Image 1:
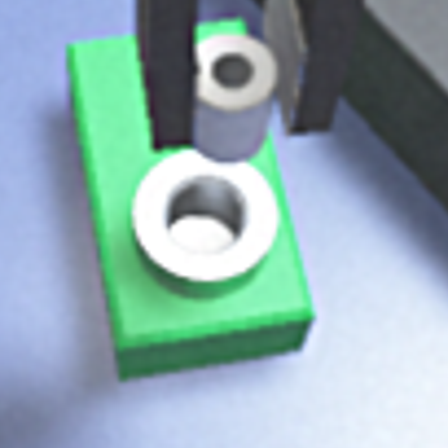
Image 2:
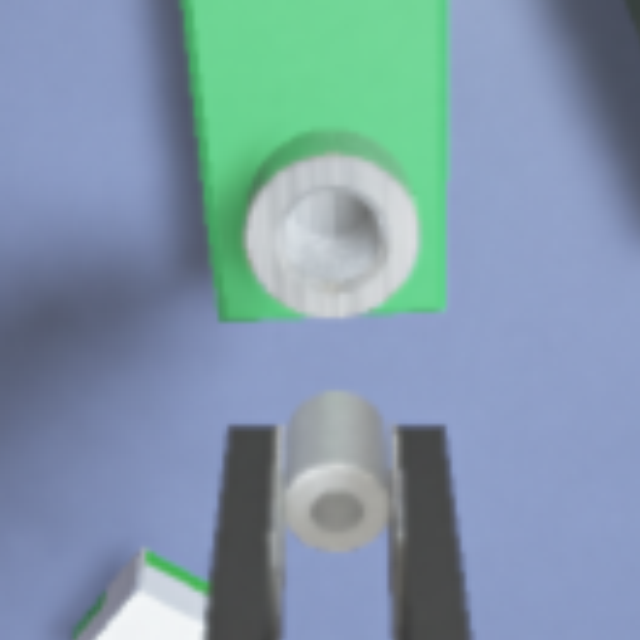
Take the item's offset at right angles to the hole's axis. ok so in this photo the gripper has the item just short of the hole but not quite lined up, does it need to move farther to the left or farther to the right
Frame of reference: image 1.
farther to the left

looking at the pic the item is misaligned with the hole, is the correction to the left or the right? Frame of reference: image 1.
to the left

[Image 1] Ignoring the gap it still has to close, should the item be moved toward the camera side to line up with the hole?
No

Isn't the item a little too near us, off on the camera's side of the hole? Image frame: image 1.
Yes

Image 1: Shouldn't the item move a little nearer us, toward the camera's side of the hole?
No
